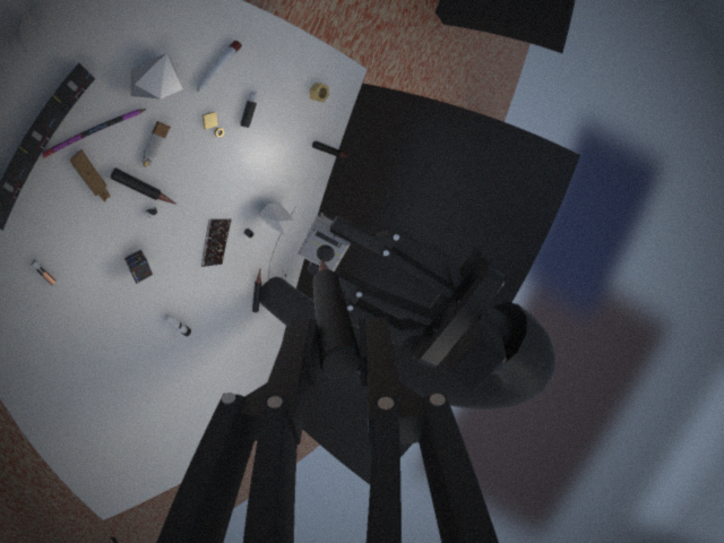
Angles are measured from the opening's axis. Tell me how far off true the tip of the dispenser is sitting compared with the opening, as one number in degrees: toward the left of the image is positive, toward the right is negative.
7°
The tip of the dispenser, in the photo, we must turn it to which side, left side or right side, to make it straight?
right
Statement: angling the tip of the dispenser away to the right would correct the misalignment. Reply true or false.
true
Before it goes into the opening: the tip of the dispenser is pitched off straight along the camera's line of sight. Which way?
Away from the lens
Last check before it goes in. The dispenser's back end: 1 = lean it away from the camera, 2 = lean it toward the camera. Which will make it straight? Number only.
1
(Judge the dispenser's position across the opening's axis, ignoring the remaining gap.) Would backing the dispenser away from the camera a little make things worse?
No
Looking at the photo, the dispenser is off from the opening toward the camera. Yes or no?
Yes
